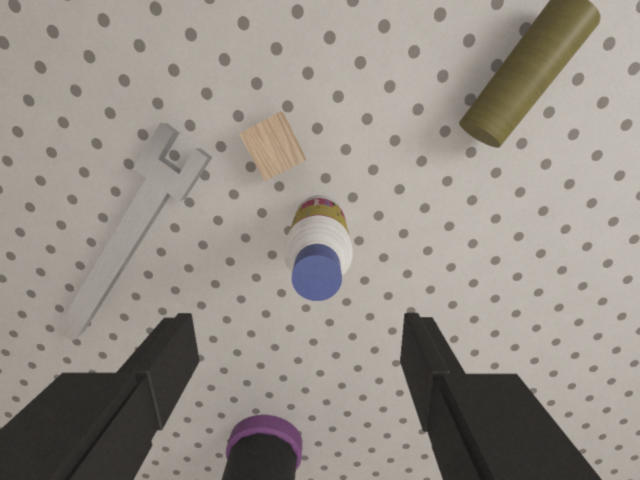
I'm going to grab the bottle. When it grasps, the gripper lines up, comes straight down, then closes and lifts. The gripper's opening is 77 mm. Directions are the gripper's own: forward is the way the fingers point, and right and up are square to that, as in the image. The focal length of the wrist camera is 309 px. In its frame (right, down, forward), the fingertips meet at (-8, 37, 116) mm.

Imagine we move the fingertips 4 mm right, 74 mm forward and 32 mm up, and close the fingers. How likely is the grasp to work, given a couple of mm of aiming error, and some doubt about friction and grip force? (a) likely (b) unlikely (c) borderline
b

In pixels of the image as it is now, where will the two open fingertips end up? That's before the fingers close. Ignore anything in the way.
(246, 209) and (382, 208)

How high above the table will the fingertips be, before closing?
106 mm
